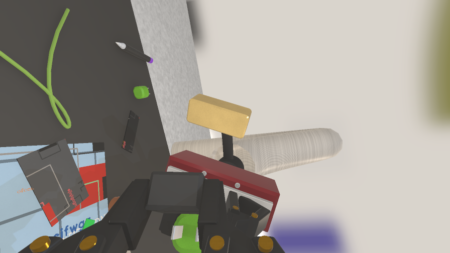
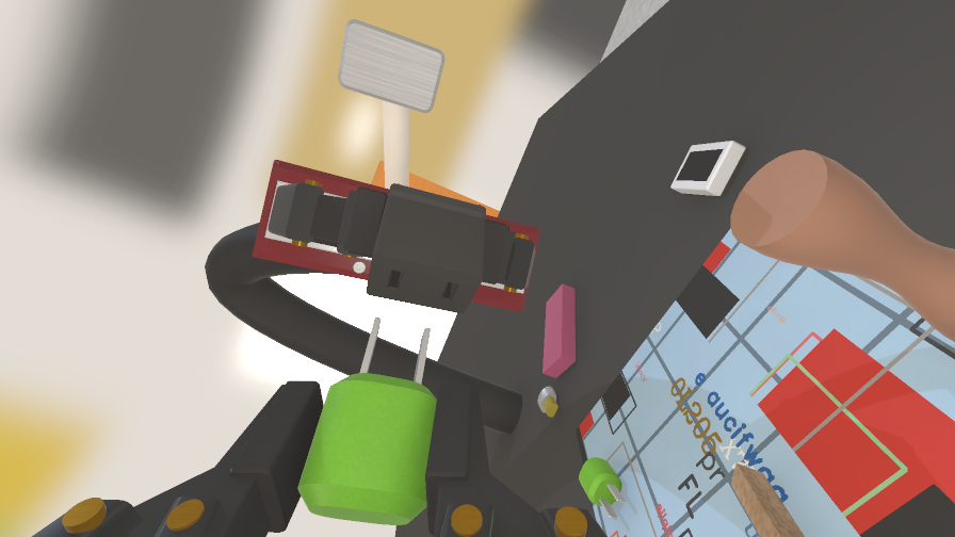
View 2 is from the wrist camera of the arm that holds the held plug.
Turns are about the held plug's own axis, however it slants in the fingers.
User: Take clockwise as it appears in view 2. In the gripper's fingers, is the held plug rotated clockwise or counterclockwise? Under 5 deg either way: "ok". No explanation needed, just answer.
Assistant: clockwise
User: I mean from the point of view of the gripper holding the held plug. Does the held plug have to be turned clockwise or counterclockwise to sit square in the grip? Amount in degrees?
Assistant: 15 deg counterclockwise
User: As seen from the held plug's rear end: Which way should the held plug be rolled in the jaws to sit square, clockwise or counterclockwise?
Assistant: counterclockwise
